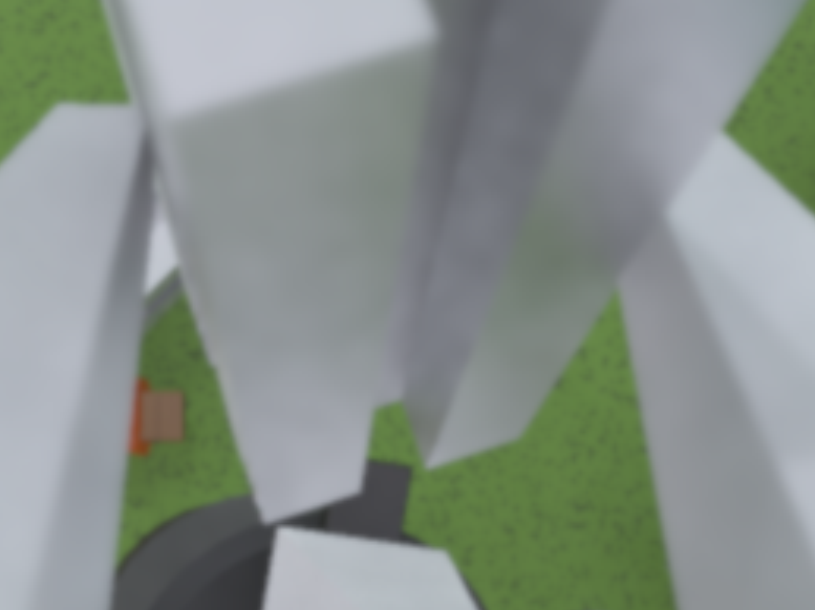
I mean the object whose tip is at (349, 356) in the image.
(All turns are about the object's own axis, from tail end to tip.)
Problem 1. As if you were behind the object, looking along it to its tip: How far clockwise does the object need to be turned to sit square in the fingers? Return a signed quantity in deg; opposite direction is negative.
19
